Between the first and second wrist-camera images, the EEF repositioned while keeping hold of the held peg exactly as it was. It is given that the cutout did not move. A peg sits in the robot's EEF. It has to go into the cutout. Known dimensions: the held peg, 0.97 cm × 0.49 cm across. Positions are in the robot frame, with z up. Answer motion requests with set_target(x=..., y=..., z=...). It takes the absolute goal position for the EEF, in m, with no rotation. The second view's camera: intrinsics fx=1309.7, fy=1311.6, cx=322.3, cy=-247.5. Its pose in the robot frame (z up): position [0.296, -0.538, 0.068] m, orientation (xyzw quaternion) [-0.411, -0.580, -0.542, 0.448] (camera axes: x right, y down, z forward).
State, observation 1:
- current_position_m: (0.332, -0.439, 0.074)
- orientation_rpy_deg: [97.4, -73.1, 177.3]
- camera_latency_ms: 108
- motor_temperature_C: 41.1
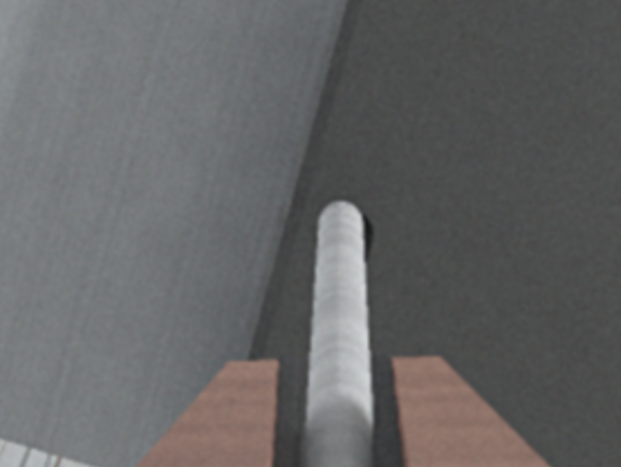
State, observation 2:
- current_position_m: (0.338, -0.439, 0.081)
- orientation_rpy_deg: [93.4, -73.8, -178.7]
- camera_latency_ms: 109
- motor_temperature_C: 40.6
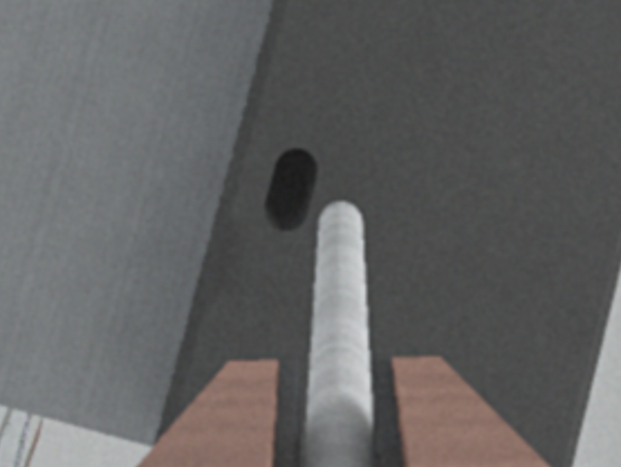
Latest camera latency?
109 ms
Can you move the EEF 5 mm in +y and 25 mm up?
set_target(x=0.338, y=-0.434, z=0.106)
